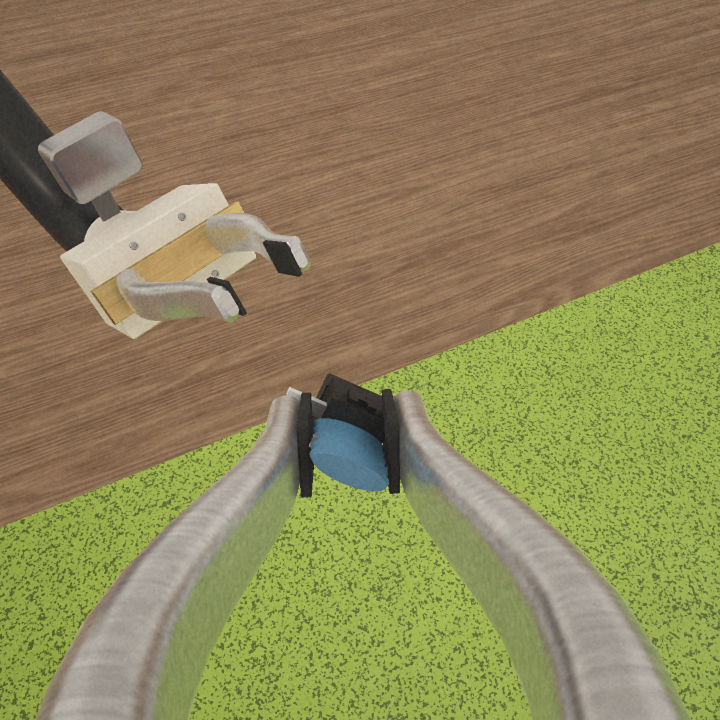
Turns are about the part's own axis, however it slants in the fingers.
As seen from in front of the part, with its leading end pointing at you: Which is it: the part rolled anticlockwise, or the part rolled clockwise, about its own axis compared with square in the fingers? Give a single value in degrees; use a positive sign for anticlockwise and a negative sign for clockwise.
+26.9
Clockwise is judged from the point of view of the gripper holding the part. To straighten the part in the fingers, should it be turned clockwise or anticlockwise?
Anticlockwise
